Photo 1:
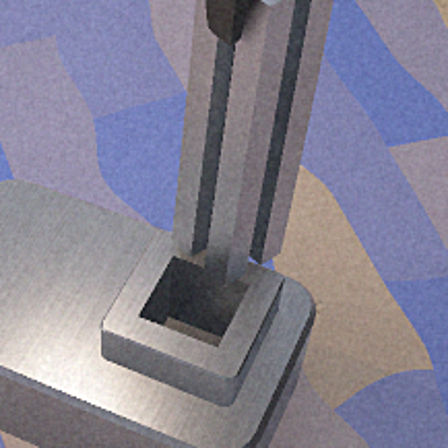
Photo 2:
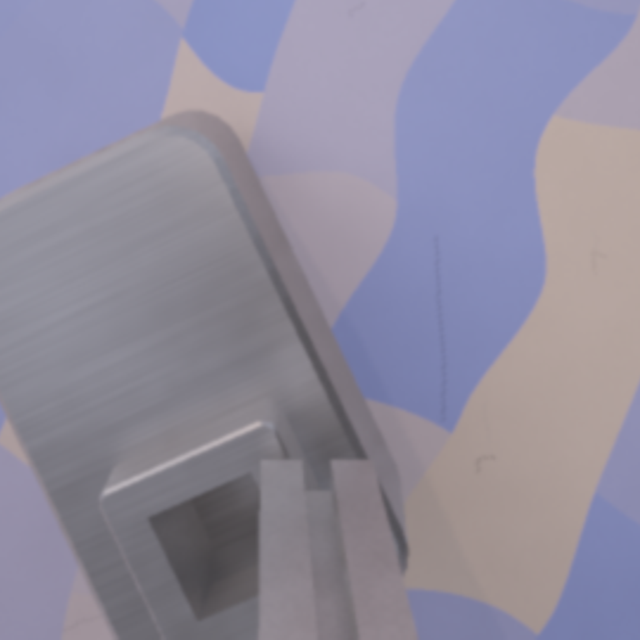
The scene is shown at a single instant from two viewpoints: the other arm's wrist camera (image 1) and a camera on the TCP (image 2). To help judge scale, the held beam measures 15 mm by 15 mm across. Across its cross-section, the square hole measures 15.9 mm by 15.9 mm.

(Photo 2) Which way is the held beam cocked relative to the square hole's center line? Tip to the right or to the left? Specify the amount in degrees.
4° left
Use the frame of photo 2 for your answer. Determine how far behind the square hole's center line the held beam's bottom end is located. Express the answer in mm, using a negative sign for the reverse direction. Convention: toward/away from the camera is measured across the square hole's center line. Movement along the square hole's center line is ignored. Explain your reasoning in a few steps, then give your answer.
Photo 2: tip at [316, 515], square hole at [224, 547]
Photo 1: tip at [226, 246], square hole at [194, 300]
Let g be the gap along the axis, d the offset away from photo 2's camera, and s the offset to the right in photo 2
s ≈ 11.8 mm
In photo 2 it looks -6.7 mm out along the axis: 0.46 g + 0.89 d - 0.07 s = -6.7
In photo 1 it looks 10.9 mm out along the axis: 0.6 g - 0.63 d + 0.49 s = 10.9
Solving: g = 1.0 mm, d = -7.1 mm
Answer: -7.1
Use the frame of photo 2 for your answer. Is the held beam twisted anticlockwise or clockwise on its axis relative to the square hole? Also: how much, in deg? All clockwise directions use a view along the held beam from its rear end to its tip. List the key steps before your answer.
Across its tip, its midline runs from [260, 515] to [372, 515]
Matched to the square hole, that would run from [266, 539] to [366, 491]
So it's rolled about 26° clockwise
Answer: 26° clockwise
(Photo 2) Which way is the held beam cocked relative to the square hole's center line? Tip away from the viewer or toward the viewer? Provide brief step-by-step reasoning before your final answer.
If it were straight, the held beam would be seen about 25° from end-on
It's seen about 23° from end-on
Its rear end leans 25 - 23 = 2° toward the viewer, so its tip points away from the viewer
Answer: away
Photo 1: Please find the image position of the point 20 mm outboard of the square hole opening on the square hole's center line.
[202, 230]
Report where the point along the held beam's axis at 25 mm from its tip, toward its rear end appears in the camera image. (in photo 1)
[242, 148]
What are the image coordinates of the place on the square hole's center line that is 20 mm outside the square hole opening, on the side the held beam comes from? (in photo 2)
[205, 629]
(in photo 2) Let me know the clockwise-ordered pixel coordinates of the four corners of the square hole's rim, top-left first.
[147, 517], [250, 471], [301, 576], [197, 621]
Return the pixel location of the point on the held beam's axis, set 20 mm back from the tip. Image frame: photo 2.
[324, 587]
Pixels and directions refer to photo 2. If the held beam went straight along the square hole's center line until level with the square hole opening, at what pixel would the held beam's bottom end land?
[316, 511]
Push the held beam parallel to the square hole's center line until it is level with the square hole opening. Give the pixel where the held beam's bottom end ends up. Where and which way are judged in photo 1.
[225, 250]
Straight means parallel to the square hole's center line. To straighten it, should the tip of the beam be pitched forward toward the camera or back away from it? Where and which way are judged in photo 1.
The tip should be pitched back away from the camera.
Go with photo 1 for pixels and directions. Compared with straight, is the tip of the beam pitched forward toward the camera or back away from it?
The tip is pitched forward toward the camera.
